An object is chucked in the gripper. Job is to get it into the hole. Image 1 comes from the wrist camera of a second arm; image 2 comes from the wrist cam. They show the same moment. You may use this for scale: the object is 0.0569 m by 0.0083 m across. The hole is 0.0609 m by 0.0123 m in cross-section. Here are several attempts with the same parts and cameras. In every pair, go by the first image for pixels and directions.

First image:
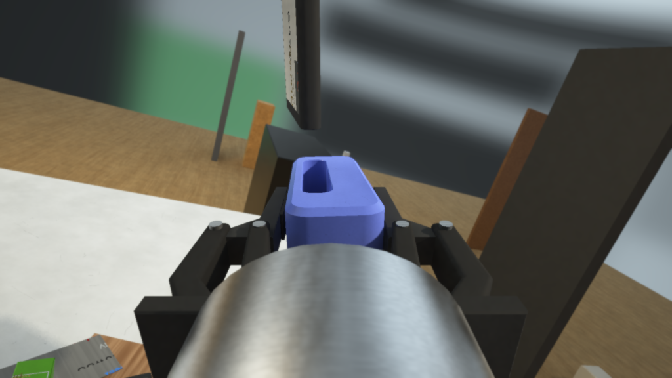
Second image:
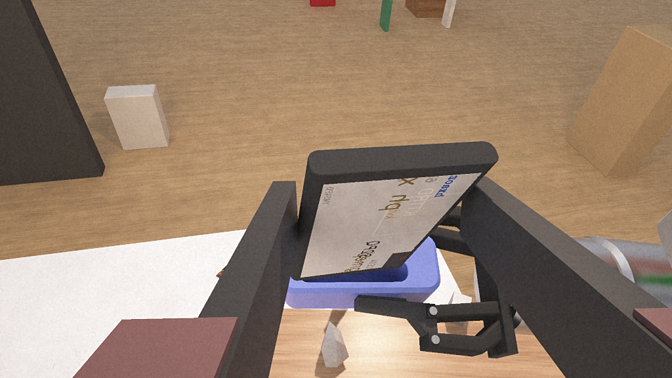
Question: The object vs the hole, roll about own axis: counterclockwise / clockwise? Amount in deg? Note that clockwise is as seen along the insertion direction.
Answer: Counterclockwise, 8.8°
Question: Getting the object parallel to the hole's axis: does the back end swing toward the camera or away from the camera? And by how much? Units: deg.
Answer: Away, 6.0°
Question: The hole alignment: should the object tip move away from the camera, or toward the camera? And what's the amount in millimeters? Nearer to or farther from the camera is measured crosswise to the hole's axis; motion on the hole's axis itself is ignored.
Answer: Toward, 5.5 mm
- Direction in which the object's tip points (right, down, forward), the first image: [0.00, 0.92, 0.39]

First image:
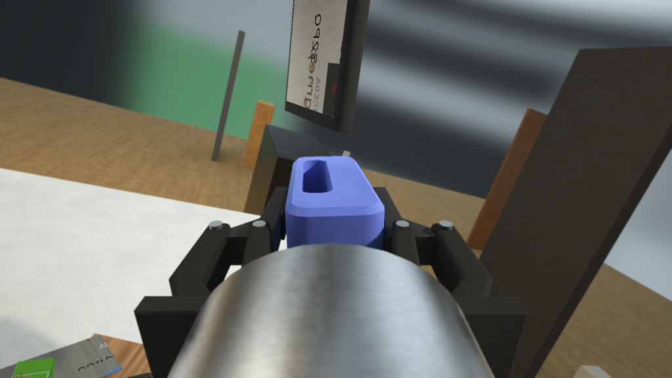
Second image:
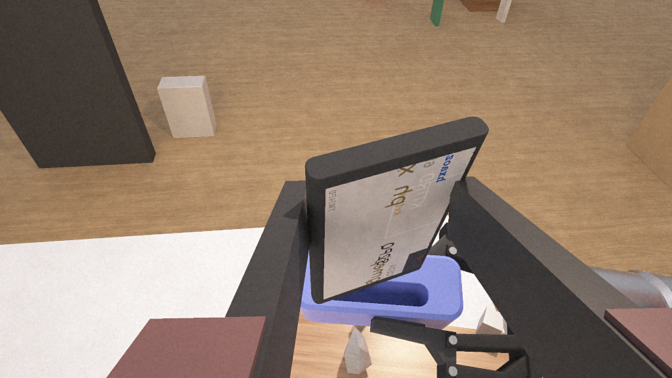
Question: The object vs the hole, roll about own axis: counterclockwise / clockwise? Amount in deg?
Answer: Counterclockwise, 24.7°
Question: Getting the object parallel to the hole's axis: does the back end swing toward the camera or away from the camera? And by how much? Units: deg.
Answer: Away, 2.4°
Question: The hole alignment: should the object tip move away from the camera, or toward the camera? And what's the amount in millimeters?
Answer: Toward, 3.1 mm
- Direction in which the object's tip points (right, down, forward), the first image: [-0.12, 0.94, 0.32]

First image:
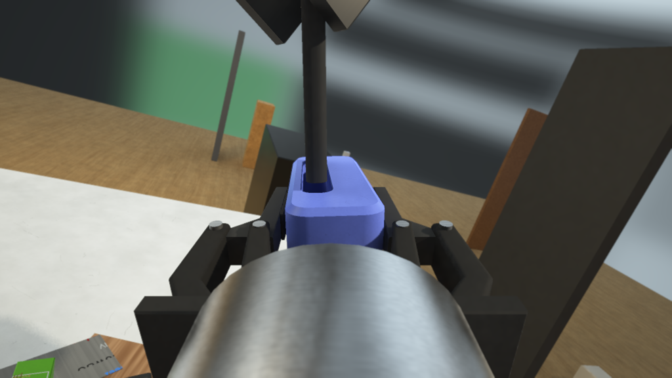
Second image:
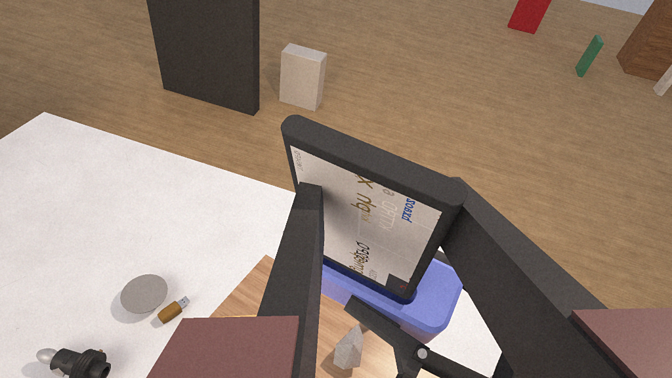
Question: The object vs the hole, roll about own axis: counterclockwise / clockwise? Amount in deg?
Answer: 0.0°
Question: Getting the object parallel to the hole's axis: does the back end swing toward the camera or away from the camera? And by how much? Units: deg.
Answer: Toward, 0.2°
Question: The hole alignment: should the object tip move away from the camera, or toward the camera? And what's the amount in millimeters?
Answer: Away, 0.4 mm
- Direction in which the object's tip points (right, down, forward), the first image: [0.01, 0.96, 0.29]

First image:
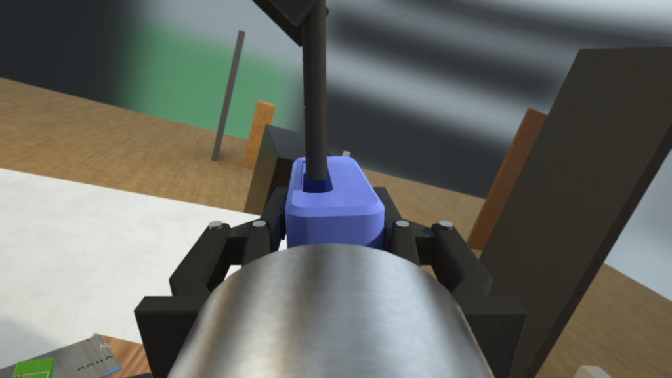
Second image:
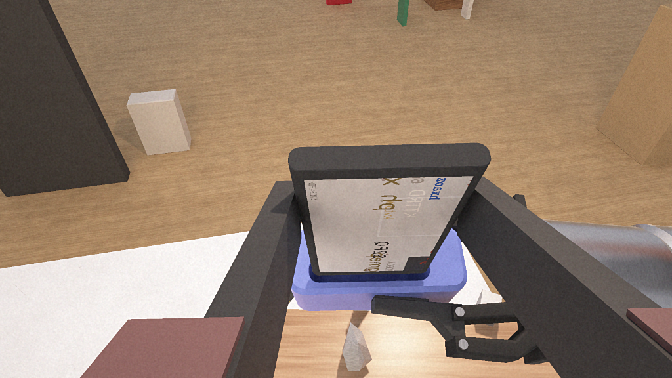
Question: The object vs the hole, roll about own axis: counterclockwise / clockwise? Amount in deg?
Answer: 0.0°
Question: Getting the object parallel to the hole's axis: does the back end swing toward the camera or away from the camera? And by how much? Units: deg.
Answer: 0.0°
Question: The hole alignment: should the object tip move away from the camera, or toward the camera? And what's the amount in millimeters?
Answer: 0.0 mm
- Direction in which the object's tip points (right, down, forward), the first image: [0.01, 0.96, 0.29]
